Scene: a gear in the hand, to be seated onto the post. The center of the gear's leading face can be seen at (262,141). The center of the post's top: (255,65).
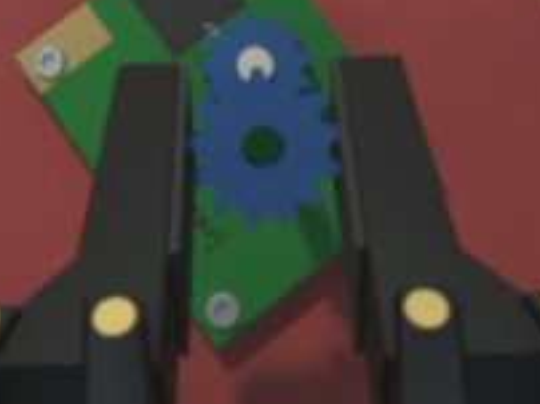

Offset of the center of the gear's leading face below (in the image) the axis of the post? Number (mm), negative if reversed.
11.4
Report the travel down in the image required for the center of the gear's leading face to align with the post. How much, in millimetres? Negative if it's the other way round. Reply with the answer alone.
-11.4
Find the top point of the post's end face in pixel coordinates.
(254,47)
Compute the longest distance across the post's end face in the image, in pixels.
36
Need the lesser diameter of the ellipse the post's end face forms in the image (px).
35
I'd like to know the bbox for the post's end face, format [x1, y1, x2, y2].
[237, 47, 272, 83]
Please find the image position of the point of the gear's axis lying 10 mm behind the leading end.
(262,145)
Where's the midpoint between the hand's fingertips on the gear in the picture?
(261,110)
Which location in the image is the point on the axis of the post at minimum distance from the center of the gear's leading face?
(254,64)
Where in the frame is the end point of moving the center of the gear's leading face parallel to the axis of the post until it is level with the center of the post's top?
(262,140)
